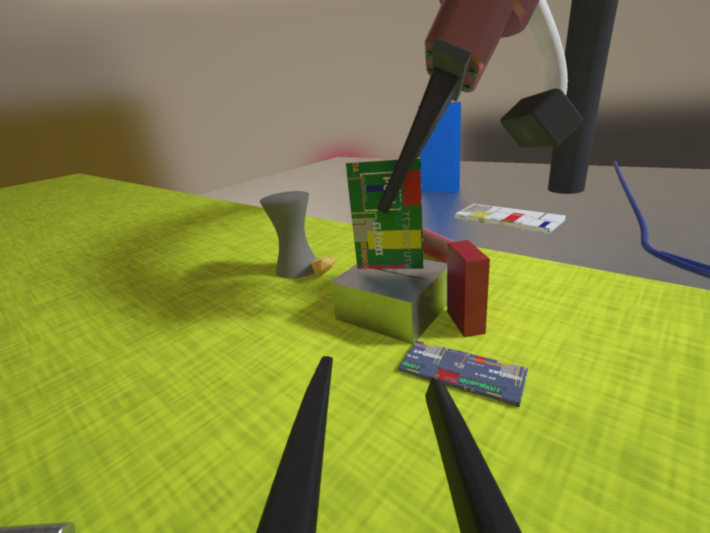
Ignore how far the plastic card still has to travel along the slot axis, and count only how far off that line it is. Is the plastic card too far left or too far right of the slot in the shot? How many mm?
Left, 2.2 mm

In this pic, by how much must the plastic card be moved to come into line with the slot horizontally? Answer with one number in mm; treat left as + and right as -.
-2.2 mm

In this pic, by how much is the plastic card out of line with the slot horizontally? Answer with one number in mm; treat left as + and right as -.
+2.2 mm

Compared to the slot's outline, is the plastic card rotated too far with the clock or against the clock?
against

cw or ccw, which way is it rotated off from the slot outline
ccw

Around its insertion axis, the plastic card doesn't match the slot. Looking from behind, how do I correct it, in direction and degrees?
Clockwise by 24°
